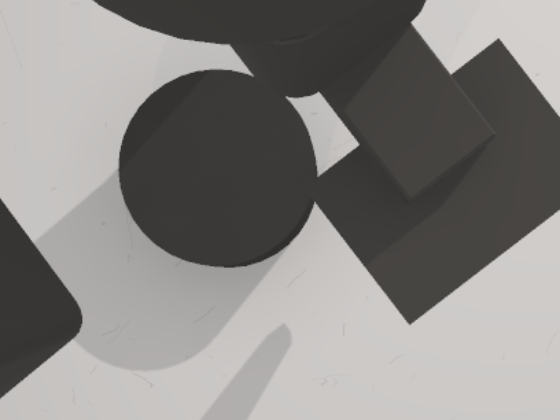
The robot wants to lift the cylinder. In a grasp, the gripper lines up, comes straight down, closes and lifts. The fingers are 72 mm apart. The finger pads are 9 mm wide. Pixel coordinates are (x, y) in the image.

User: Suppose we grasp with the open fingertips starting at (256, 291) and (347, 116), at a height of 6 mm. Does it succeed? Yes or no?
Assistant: No
